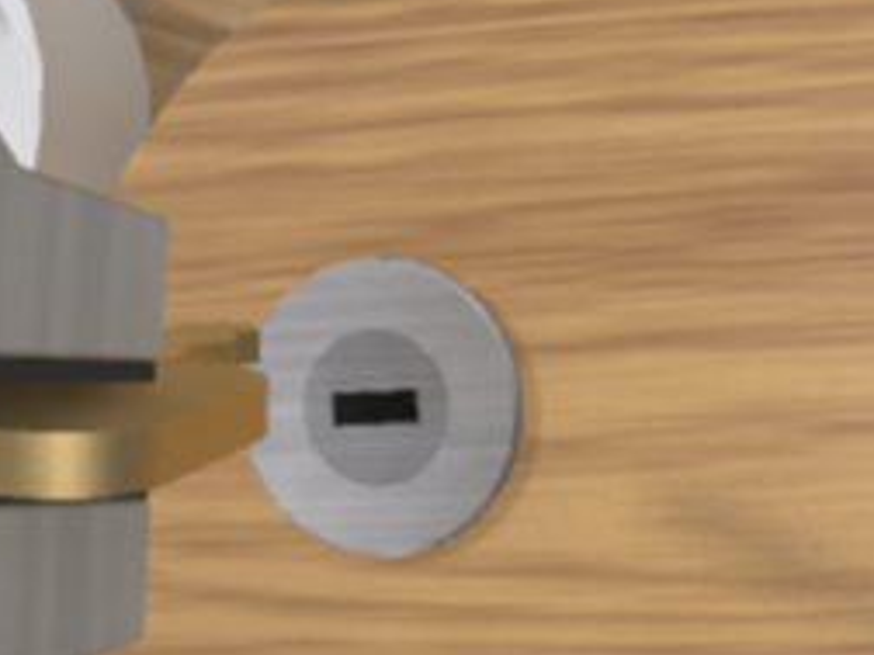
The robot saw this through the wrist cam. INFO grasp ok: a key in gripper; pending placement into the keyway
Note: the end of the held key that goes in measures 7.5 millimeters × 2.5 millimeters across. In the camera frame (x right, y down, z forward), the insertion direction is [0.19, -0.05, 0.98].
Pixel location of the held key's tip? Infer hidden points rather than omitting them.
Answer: (239, 338)

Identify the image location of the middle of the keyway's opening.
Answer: (375, 407)

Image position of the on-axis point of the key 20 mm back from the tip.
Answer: (125, 376)

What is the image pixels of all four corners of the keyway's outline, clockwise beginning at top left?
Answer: (330, 392), (418, 387), (420, 423), (332, 427)

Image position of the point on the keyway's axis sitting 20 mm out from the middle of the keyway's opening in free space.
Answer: (280, 422)

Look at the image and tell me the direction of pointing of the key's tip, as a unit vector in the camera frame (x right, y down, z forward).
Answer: [0.15, -0.15, 0.98]

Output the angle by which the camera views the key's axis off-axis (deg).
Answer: 24

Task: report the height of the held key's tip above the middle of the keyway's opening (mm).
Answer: 20.0

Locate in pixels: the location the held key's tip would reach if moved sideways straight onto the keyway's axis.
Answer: (280, 422)

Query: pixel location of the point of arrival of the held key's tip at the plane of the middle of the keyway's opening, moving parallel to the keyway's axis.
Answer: (337, 333)

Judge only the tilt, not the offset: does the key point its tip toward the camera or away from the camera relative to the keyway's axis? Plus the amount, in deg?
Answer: 1° away

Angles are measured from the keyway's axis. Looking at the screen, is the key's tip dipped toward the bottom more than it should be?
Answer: No

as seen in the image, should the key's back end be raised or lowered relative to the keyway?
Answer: it should be raised.

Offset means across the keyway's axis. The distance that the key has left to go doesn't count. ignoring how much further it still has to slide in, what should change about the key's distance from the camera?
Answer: make it closer

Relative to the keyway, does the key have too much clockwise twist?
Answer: Yes.
